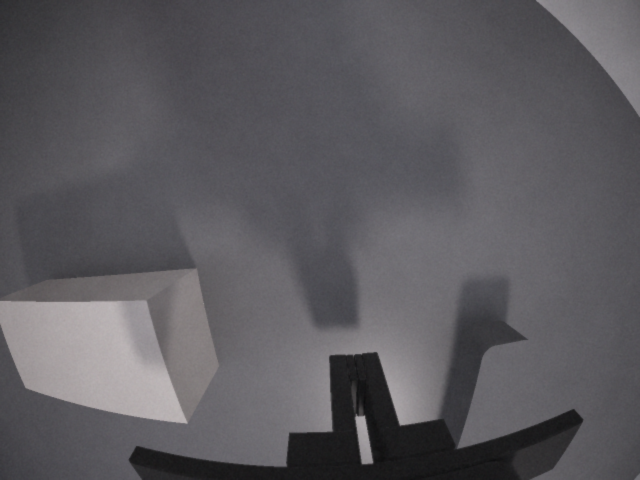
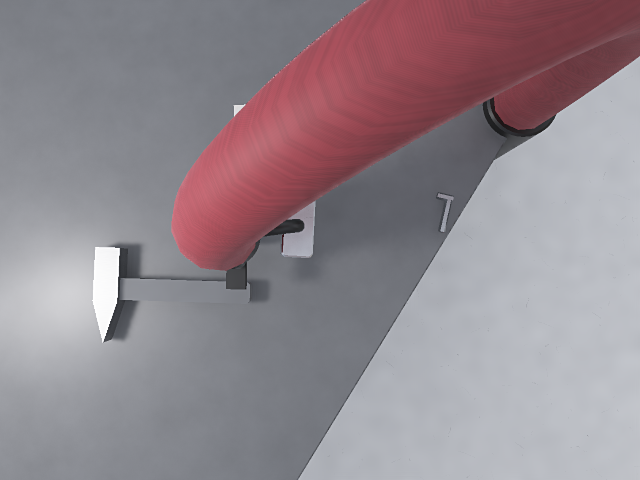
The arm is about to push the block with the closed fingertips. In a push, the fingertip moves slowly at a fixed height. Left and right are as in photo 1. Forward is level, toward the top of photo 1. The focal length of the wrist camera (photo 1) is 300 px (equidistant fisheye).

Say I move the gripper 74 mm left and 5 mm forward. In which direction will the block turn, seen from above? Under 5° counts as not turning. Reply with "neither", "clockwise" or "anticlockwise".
neither
